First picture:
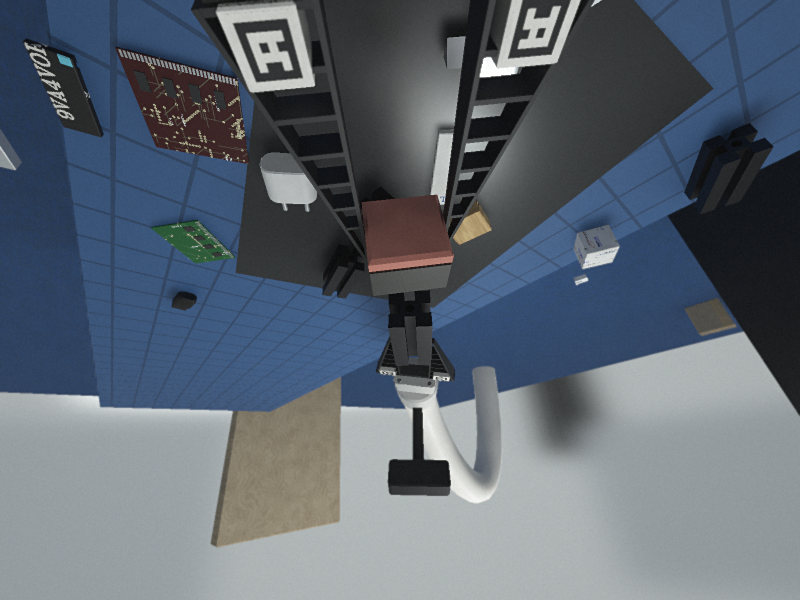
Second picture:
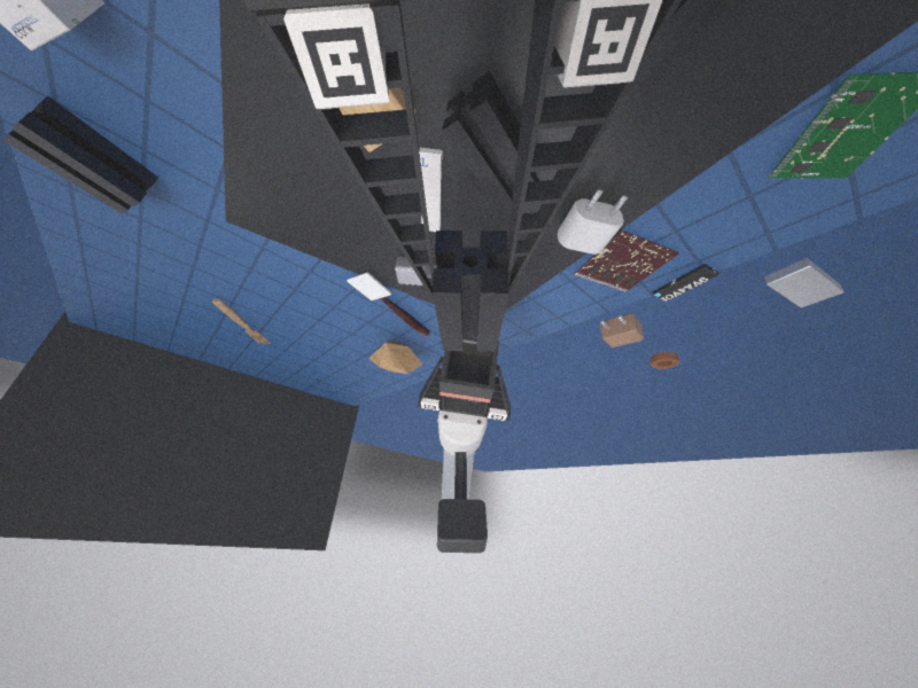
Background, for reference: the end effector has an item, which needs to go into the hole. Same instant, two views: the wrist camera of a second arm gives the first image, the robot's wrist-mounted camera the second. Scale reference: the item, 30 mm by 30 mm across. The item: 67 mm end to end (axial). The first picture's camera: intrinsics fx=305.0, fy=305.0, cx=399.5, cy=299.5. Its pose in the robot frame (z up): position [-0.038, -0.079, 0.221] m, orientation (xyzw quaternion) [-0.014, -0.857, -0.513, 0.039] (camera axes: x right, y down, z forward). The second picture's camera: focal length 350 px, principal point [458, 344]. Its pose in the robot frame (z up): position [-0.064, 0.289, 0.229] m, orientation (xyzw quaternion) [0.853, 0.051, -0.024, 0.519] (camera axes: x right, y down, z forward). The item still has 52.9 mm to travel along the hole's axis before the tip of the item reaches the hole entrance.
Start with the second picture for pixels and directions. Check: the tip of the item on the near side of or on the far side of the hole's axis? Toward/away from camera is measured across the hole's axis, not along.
Near side
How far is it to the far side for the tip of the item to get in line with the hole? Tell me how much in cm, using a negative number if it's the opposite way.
0.32
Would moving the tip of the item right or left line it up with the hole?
Right
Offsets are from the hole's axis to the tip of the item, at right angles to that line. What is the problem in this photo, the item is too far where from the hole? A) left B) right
A
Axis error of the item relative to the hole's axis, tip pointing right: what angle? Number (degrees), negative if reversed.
3
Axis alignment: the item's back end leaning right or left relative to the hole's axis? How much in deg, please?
3° left
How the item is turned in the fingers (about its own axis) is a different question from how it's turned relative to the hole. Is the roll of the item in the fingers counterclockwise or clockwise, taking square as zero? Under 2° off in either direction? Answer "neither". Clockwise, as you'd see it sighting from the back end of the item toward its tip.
Clockwise
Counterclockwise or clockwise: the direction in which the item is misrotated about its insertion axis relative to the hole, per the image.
counterclockwise
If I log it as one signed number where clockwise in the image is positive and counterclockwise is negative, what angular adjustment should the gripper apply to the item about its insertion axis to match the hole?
7°
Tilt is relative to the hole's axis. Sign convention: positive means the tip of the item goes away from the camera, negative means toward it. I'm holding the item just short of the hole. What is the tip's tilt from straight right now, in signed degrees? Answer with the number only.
7
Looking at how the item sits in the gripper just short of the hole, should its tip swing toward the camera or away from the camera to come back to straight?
Its tip should swing 7° toward the camera.
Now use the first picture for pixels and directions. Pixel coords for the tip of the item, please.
[409, 308]
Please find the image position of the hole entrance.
[404, 261]
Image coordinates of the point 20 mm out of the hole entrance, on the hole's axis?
[404, 280]
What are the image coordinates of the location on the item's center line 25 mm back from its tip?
[411, 325]
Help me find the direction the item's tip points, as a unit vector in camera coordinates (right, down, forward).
[-0.07, -0.56, -0.82]
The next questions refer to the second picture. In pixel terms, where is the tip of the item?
[470, 327]
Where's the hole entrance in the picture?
[470, 361]
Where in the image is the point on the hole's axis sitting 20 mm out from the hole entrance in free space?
[472, 348]
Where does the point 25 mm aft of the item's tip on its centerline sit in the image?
[470, 307]
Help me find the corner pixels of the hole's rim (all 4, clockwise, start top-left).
[452, 339], [493, 345], [488, 383], [446, 377]
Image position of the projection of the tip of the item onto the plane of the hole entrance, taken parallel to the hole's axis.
[465, 364]
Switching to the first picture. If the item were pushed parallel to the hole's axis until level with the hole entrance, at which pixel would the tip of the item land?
[411, 265]
